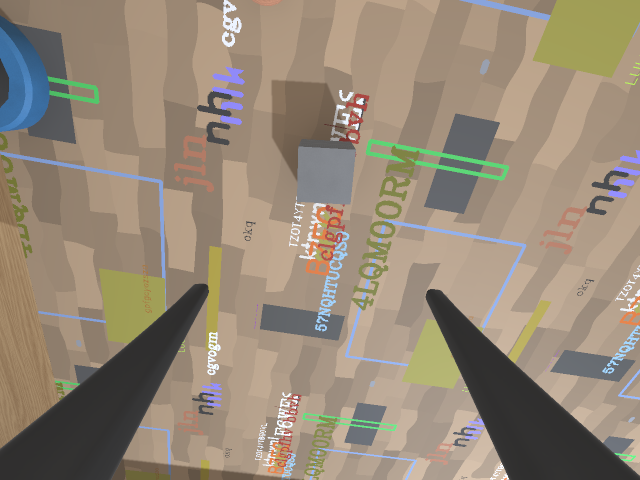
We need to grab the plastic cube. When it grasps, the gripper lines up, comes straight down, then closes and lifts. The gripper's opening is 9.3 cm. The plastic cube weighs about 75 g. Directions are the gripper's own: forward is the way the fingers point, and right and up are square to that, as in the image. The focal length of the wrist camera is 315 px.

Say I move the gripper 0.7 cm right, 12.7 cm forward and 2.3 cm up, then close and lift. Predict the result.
The fingers miss it, and close on air.
